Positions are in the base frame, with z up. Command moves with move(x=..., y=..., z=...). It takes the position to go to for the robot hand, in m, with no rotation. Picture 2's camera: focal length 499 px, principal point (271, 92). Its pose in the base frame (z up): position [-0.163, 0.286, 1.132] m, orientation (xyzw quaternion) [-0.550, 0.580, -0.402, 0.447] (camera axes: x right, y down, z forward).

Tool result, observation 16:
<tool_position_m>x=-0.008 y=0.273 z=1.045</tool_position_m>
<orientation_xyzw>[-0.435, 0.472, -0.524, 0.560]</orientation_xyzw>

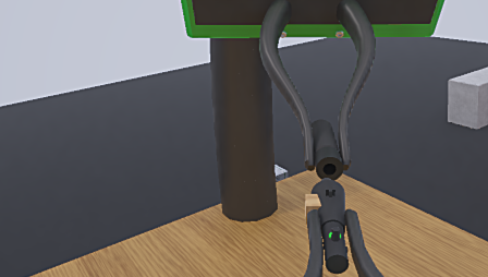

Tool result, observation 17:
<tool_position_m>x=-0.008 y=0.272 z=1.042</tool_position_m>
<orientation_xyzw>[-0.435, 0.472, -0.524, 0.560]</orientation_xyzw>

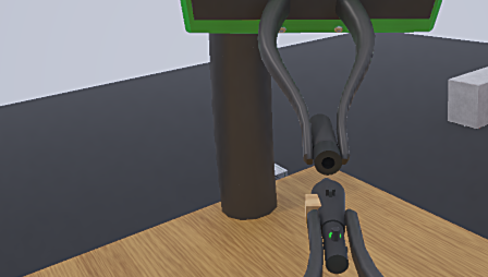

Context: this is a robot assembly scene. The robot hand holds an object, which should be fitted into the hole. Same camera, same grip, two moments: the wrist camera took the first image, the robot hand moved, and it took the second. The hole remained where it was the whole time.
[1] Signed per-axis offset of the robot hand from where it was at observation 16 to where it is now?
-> x=0.000 y=-0.001 z=-0.003
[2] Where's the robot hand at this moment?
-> x=-0.008 y=0.272 z=1.042
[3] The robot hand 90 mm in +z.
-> move(x=-0.008, y=0.272, z=1.132)
